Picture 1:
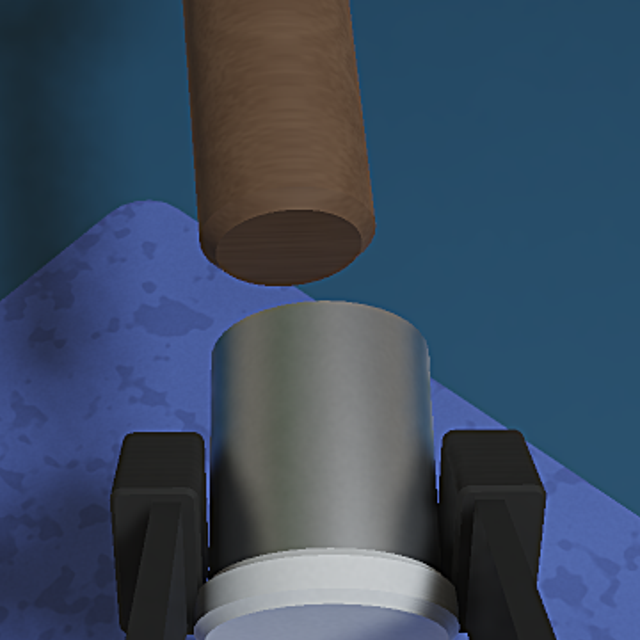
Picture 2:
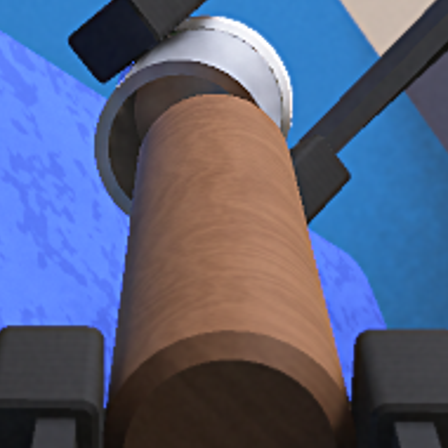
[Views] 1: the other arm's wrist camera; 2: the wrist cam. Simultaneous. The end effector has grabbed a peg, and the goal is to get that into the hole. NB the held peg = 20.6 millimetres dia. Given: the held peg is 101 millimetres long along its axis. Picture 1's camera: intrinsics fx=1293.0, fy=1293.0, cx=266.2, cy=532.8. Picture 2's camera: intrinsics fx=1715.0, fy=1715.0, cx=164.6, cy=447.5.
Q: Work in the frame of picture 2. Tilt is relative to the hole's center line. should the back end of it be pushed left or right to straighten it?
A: left

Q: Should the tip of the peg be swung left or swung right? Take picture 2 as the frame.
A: It should be swung right.

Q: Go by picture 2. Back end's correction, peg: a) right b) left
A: b

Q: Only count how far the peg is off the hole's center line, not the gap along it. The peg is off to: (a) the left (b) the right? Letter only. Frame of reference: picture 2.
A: b

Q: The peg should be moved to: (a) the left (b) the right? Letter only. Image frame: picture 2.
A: a

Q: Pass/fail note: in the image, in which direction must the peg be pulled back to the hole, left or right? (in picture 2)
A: Left
